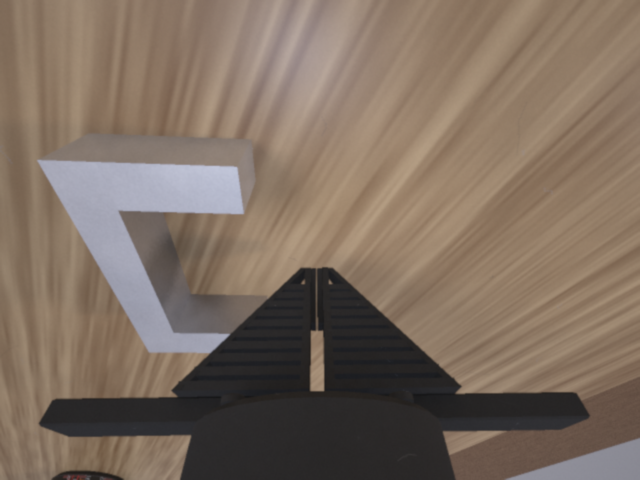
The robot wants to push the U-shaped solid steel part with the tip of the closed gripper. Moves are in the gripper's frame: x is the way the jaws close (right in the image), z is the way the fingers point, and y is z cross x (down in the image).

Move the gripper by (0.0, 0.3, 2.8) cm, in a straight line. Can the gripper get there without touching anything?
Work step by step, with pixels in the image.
Path of the gripper's tip: (316, 271) to (316, 228)
Height above the table: 1.4 cm to -1.4 cm
After 1.5 cm, a finger hits the table at (312, 251).
Answer: No

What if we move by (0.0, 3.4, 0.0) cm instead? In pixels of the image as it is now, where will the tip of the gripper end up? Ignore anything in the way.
(316, 317)

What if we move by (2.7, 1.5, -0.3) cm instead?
(383, 299)

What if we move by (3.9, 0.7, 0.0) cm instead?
(415, 281)
